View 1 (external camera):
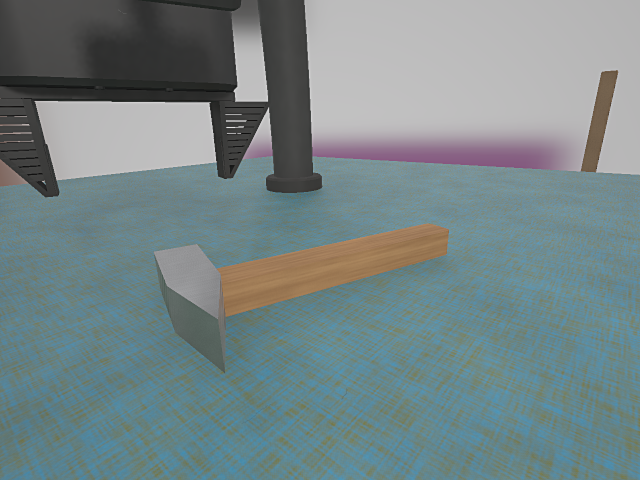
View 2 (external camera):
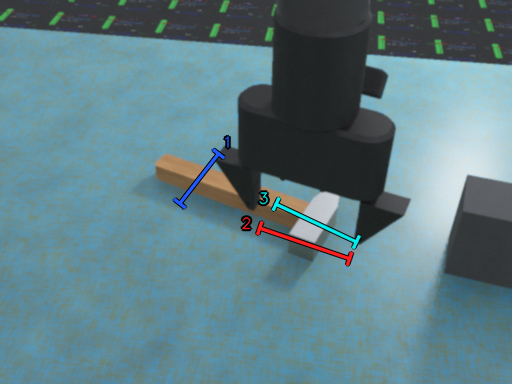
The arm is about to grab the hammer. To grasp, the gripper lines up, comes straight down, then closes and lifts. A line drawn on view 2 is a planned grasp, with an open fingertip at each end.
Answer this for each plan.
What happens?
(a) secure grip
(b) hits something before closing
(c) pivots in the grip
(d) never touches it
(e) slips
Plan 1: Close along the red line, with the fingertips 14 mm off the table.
a
